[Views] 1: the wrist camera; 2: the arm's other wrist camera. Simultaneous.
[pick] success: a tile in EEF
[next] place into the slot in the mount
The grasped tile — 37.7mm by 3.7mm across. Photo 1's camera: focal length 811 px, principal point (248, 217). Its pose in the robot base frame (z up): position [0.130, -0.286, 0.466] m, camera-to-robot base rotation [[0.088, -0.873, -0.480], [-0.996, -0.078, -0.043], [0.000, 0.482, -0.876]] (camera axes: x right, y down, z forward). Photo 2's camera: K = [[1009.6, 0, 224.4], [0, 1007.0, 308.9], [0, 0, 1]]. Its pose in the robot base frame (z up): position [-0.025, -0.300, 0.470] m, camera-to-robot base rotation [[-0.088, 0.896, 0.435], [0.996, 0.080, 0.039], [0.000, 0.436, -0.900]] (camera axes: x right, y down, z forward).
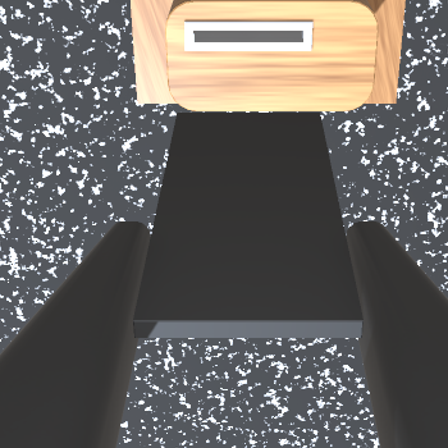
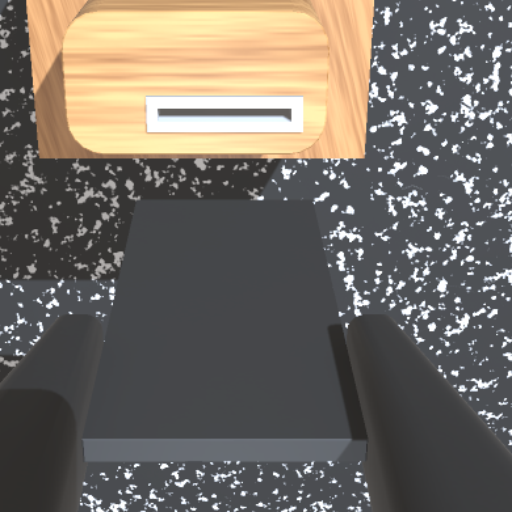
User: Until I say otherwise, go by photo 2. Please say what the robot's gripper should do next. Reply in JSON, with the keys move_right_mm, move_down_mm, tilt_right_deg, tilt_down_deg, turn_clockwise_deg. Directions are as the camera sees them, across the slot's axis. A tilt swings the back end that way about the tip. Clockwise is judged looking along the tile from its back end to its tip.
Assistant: {"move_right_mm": 0.0, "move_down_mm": 0.0, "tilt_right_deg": 0, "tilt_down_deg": 0, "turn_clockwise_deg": 0}
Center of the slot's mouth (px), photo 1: (248, 36)
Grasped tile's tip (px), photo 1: (248, 118)
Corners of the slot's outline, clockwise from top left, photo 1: (193, 30), (303, 30), (303, 42), (193, 42)
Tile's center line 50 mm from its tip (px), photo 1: (248, 206)
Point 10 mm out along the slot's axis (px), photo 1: (248, 45)
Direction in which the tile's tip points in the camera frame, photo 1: [0.00, -0.48, 0.88]
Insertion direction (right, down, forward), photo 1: [0.00, -0.48, 0.88]
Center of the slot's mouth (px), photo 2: (224, 115)
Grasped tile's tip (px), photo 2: (224, 207)
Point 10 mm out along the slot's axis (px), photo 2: (224, 124)
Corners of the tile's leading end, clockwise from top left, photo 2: (136, 199), (312, 199), (311, 215), (137, 215)
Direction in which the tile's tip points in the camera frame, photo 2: [0.00, -0.44, 0.90]
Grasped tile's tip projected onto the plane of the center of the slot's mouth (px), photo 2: (224, 114)
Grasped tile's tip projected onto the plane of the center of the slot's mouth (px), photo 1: (248, 36)
